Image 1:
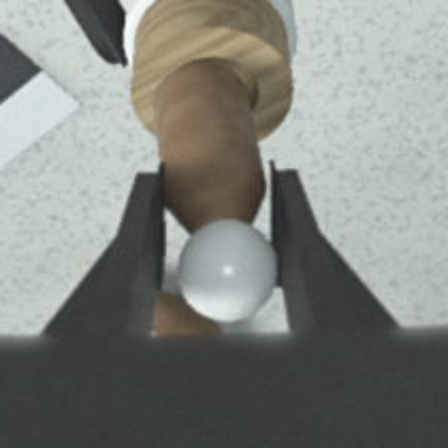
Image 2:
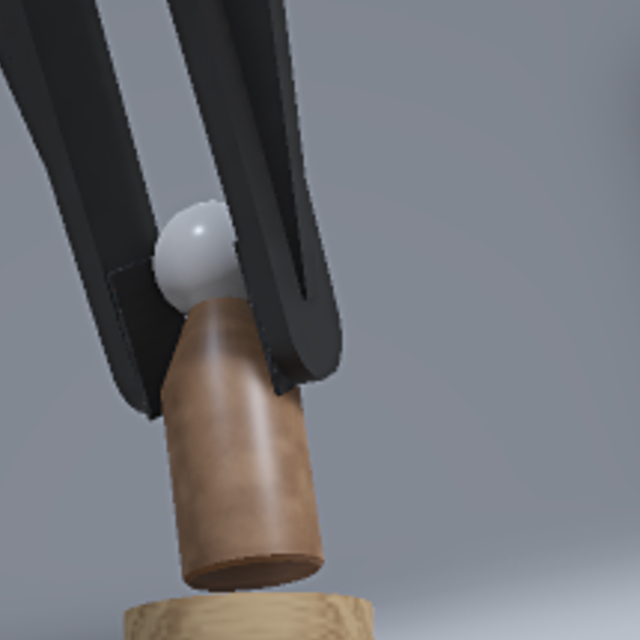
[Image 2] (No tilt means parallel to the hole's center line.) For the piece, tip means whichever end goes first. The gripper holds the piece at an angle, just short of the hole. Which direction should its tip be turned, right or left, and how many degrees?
Left, 5 degrees
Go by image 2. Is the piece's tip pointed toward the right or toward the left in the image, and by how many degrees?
Toward the right, 5°
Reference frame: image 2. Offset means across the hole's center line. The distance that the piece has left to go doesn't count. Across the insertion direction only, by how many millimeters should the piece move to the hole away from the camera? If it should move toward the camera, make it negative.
+2.3 mm
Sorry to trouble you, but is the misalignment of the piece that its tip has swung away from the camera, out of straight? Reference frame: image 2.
No
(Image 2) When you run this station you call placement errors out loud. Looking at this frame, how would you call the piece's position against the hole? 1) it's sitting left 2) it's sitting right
2
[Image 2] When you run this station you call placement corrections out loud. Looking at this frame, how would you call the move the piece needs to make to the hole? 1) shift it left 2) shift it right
1
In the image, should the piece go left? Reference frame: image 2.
Yes
